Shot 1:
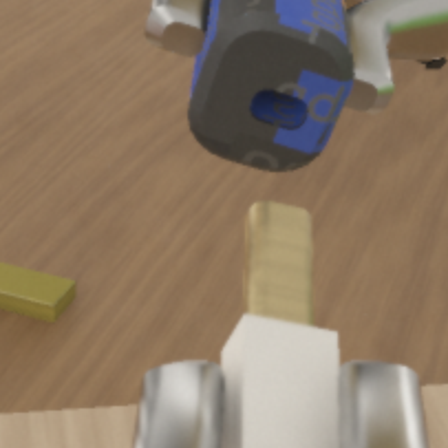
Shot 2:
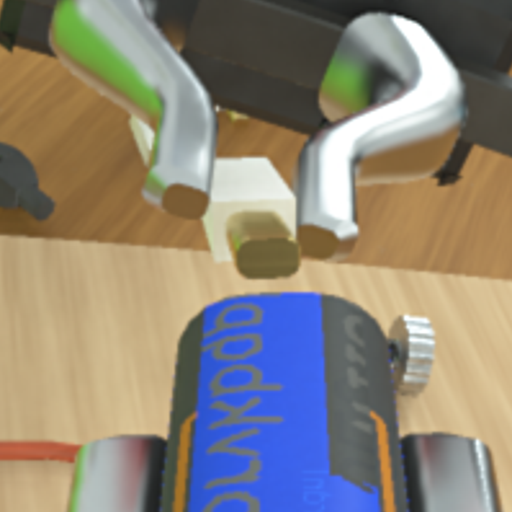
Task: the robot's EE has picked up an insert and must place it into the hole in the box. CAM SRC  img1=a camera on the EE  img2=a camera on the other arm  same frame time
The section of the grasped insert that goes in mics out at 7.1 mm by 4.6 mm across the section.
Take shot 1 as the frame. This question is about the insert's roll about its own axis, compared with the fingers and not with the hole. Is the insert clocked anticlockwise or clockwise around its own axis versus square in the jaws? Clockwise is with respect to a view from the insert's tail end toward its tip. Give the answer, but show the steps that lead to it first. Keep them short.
Across its tip, its midline runs from [247, 209] to [309, 223]
Square in the fingers, that would run from [245, 216] to [312, 216]
So it's rolled about 20° clockwise
So: clockwise

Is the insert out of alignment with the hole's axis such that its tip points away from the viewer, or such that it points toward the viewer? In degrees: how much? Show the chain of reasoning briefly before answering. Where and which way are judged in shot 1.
Tip at [278, 216]
20 mm back along its center line: [279, 378]
If it were straight, that would be at [279, 334]
The difference has a component of 51.1 px away from the viewer
At about 8.05 px/mm, that's 51.1 / 8.05 = 6.3 mm
Its tail end leans asin(6.3 / 20) = 18° that way, so its tip points toward the viewer
So: toward, 18°

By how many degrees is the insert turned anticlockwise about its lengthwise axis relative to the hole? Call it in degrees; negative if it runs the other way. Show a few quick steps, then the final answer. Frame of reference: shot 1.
Across its tip, its midline runs from [247, 209] to [309, 223]
Matched to the hole, that would run from [247, 209] to [309, 223]
So it's rolled about 0°
So: 0

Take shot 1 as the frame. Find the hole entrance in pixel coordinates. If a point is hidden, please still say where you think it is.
[279, 109]

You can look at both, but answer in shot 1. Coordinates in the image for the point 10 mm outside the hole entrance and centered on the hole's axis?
[279, 149]

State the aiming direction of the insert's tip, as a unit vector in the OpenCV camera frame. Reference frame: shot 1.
[0.00, -0.87, 0.49]

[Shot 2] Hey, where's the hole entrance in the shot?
[266, 394]

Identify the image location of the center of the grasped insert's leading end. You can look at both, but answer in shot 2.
[268, 258]

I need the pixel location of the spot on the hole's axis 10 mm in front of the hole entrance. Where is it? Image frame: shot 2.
[267, 333]

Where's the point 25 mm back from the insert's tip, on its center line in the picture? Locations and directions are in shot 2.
[248, 215]

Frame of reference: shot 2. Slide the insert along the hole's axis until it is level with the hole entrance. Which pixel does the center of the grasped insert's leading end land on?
[267, 395]

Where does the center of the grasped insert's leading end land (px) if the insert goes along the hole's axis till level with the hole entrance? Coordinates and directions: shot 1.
[278, 110]
